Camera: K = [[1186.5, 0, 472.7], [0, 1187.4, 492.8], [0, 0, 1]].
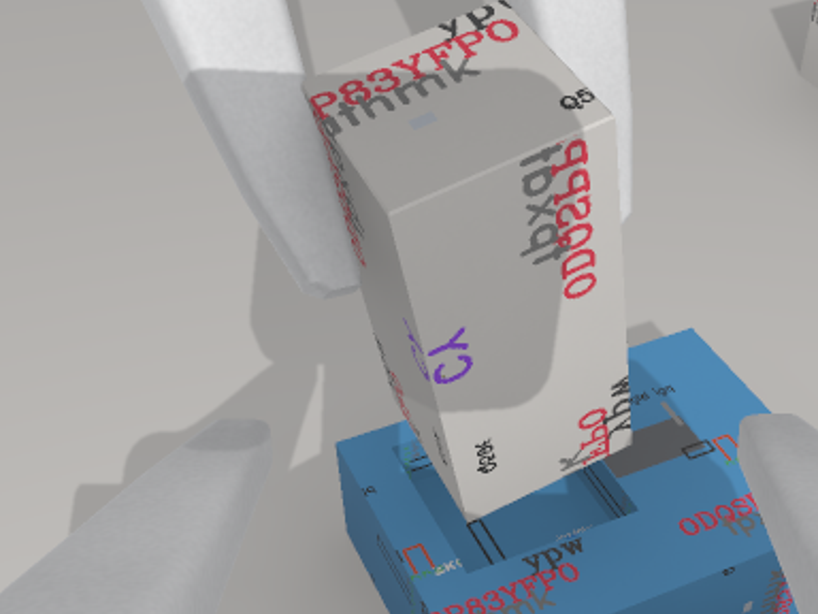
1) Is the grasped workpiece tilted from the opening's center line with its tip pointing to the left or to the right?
right

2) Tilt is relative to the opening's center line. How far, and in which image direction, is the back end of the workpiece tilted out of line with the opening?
7.2° to the left

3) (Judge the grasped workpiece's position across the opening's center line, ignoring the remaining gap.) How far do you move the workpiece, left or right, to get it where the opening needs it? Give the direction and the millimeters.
1 mm right

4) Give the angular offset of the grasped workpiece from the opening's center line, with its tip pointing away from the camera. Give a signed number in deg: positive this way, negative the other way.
8.5

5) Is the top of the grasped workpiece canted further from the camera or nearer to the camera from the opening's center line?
nearer

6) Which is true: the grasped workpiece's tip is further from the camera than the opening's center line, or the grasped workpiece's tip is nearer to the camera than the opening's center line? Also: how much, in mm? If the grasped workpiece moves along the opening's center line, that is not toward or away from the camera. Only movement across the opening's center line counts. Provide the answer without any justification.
0 mm

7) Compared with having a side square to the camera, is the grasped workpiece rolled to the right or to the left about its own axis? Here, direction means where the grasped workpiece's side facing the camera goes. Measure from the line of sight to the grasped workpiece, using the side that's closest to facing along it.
right
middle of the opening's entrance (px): (511, 478)
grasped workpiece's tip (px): (509, 422)
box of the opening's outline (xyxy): [391, 394, 639, 573]
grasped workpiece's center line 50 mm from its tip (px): (468, 199)
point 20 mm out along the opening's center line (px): (513, 395)
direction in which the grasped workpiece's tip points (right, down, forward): [0.14, 0.57, 0.81]
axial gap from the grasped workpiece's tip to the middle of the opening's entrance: 13 mm
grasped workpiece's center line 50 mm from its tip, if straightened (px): (514, 164)
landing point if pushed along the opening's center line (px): (508, 476)
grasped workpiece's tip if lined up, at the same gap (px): (513, 424)
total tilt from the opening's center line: 11.1°
